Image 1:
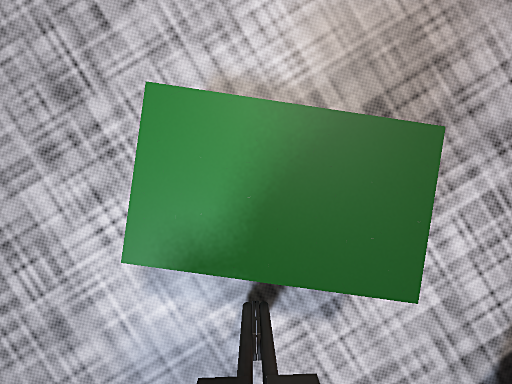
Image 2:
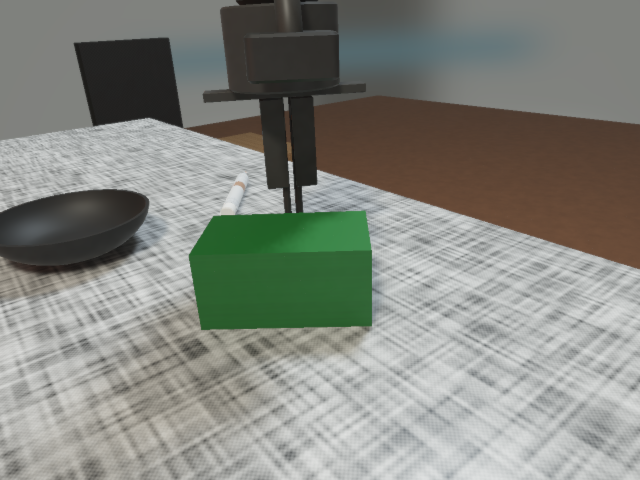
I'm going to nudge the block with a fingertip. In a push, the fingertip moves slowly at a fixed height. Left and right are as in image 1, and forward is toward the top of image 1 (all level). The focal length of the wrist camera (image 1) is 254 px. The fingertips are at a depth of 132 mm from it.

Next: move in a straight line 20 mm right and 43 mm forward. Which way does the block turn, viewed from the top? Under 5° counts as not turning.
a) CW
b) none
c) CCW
c

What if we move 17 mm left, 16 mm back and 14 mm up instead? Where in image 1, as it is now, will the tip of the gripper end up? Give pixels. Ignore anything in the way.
(218, 359)

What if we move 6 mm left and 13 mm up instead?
(242, 324)
